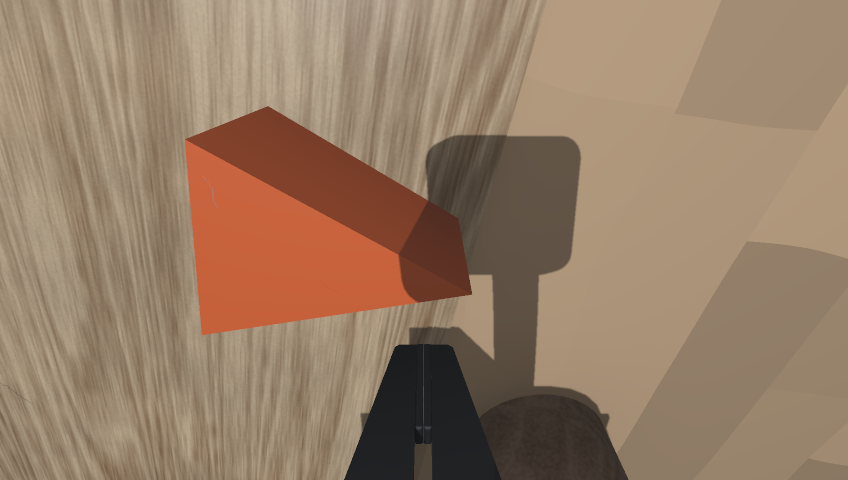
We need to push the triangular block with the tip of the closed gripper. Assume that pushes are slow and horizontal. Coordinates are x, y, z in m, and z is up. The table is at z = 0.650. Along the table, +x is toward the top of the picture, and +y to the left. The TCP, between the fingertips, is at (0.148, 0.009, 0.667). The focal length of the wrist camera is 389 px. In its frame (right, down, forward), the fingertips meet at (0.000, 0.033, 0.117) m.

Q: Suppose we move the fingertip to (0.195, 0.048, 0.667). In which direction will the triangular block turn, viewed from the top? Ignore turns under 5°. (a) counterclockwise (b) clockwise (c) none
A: b

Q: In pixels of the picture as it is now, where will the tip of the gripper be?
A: (267, 203)

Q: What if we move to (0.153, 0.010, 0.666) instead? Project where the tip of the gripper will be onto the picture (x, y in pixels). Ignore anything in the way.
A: (420, 335)
